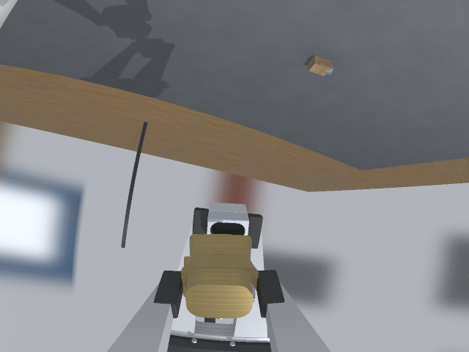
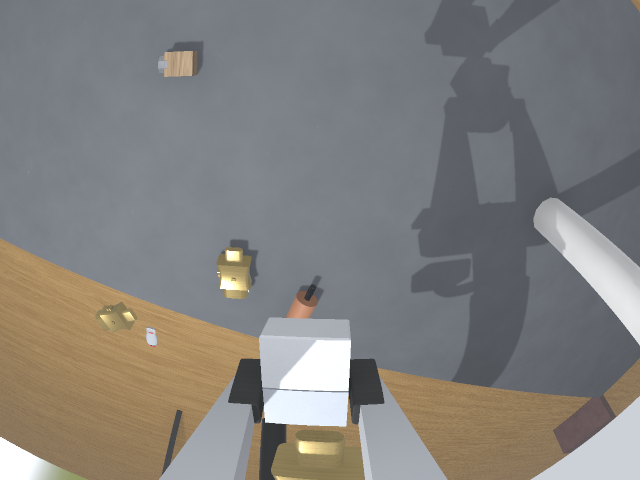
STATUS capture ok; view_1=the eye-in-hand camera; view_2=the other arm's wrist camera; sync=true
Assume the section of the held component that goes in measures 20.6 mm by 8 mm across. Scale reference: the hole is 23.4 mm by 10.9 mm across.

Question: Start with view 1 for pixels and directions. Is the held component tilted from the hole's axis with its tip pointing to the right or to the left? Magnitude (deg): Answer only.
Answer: 0°
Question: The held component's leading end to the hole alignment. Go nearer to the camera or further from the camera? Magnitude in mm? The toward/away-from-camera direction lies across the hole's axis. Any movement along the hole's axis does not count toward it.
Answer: Nearer, 0.3 mm
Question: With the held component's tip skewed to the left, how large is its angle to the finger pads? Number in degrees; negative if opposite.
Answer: 0
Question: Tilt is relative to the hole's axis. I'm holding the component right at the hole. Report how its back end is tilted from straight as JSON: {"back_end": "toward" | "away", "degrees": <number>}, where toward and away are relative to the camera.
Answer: {"back_end": "away", "degrees": 2}
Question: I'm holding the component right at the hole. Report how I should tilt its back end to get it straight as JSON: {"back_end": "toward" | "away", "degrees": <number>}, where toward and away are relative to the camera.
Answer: {"back_end": "toward", "degrees": 2}
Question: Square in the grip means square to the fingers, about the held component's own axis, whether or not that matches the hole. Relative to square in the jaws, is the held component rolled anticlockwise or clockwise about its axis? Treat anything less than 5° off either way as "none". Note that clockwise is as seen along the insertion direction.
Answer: none
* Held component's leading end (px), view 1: (220, 238)
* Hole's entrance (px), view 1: (227, 230)
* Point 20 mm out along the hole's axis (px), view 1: (228, 243)
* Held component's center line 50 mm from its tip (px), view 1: (219, 286)
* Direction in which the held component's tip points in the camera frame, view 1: [-0.02, -0.27, 0.96]
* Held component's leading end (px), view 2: (319, 436)
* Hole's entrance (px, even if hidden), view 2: (307, 412)
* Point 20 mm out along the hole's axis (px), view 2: (307, 447)
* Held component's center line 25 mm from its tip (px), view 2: (318, 477)
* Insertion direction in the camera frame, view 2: [0.00, -0.99, -0.17]
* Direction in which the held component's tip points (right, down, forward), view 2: [0.01, -0.99, -0.13]
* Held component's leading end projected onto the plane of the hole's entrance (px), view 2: (320, 413)
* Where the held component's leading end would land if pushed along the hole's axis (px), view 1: (220, 231)
